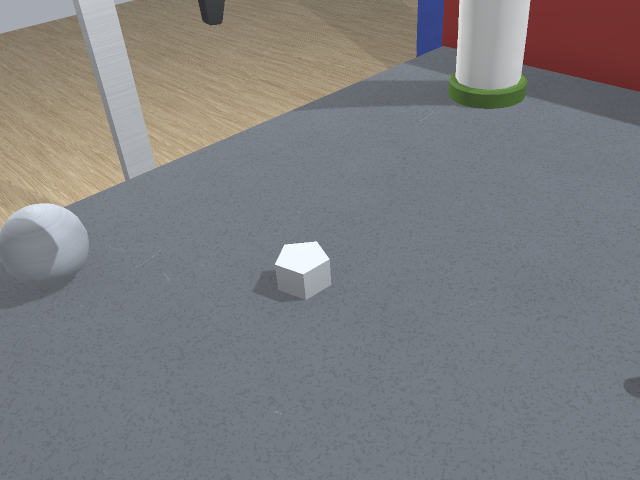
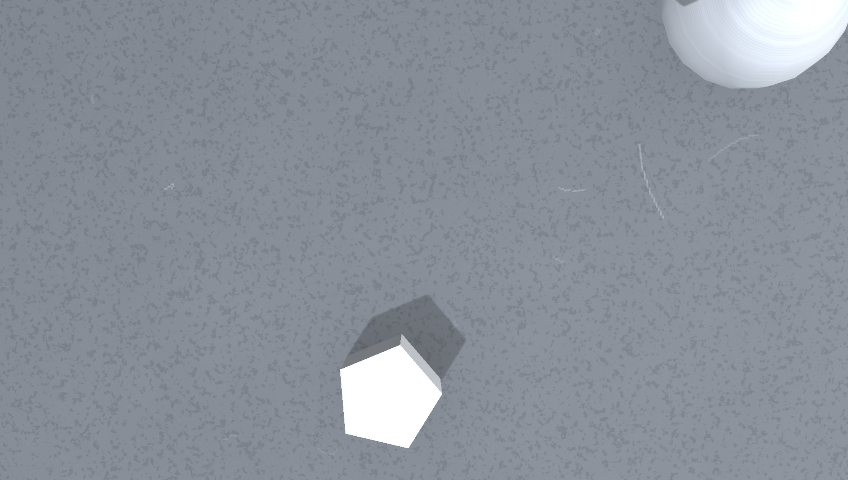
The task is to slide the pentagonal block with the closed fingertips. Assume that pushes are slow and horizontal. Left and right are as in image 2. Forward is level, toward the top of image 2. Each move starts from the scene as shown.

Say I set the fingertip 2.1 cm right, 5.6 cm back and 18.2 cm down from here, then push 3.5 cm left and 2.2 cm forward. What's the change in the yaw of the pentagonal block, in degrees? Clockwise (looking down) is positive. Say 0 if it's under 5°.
0

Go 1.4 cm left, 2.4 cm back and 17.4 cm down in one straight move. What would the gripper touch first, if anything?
The pentagonal block
